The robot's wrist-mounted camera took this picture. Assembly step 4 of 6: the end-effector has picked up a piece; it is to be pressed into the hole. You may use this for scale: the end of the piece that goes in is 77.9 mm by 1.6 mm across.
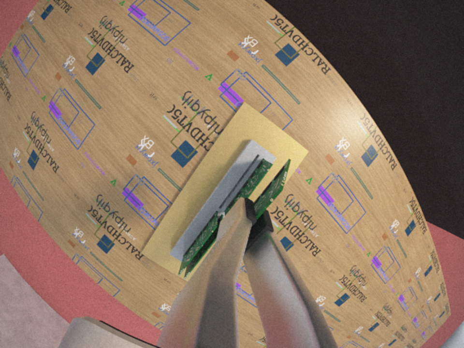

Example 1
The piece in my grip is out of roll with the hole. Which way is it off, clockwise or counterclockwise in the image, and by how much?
Counterclockwise, by 2°.
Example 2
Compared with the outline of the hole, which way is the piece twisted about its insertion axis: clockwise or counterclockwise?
It's twisted counterclockwise.
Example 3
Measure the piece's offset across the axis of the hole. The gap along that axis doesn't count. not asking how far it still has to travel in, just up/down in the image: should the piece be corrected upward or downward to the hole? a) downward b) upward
a
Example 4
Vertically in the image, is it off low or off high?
High
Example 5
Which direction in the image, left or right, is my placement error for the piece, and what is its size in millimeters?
Right, 6 mm
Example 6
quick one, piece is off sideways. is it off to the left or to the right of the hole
to the right
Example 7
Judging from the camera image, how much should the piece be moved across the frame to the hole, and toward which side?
6 mm toward the left
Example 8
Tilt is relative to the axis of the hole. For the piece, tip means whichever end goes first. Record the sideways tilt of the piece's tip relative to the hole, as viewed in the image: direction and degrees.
Right, 22°
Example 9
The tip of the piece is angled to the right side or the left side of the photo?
It is angled to the right side.
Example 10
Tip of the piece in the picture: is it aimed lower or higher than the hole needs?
higher
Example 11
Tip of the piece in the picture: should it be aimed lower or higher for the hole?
lower
